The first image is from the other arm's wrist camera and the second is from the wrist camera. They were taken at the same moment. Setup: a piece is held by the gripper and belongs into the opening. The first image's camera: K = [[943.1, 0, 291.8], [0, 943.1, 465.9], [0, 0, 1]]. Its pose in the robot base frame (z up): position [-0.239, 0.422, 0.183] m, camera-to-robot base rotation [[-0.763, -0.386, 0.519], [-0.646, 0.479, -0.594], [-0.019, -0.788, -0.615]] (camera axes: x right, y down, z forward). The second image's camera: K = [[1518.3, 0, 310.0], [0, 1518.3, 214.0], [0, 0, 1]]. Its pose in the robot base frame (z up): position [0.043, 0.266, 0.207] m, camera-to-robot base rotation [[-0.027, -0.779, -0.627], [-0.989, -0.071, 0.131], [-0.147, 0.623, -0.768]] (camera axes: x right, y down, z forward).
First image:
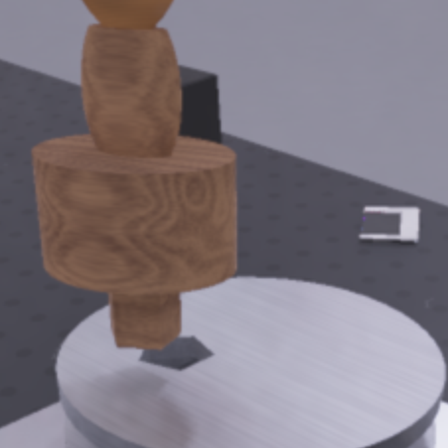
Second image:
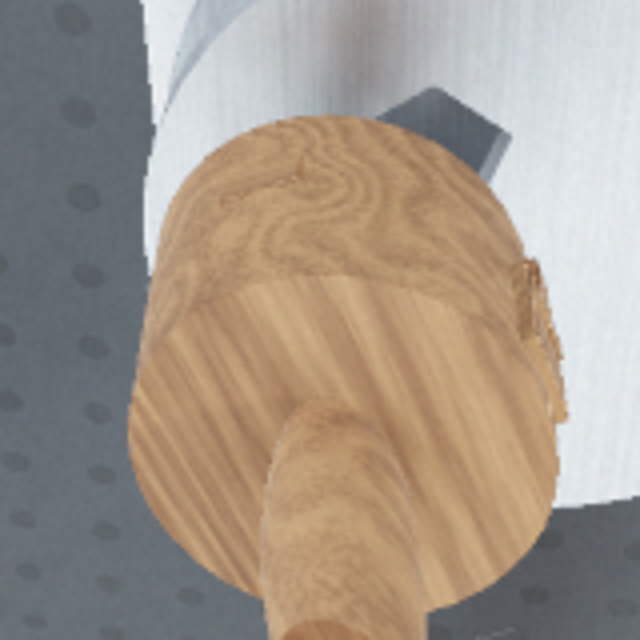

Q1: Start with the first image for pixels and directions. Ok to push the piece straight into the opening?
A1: Not yet. Tilt the piece's rear end 4° toward the viewer, pivoting on its leading end. Twist it 20° clockwise, as seen from its rear end. Move the piece 0.008 m to the right and 0.007 m away from the viewer. Then slide it straight in.
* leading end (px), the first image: (144, 337)
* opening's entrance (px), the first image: (175, 351)
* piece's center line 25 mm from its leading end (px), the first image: (139, 241)
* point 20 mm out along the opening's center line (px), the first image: (172, 282)
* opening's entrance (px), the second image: (431, 154)
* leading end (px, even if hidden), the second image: (344, 193)
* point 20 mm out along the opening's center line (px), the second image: (430, 257)
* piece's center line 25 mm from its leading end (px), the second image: (344, 324)
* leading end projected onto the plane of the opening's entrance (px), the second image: (348, 153)
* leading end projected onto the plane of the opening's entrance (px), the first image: (146, 365)

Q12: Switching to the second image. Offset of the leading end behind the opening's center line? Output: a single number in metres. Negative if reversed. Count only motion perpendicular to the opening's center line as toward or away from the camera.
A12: 0.000
